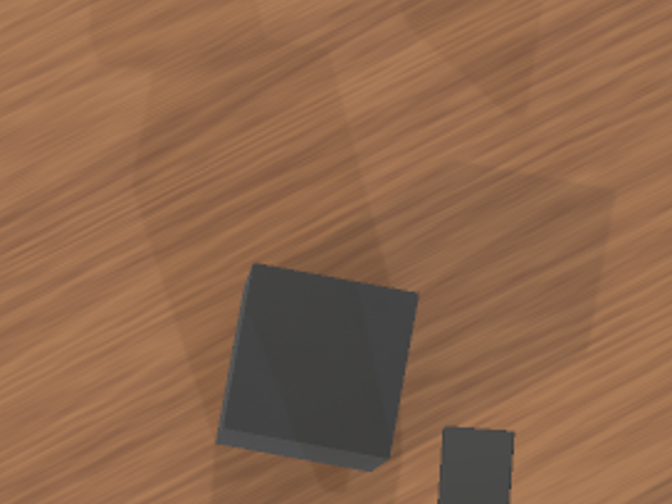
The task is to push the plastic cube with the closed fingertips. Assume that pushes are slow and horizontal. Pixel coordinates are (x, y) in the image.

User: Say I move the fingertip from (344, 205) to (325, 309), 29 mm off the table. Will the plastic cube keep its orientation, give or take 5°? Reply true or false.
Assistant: true
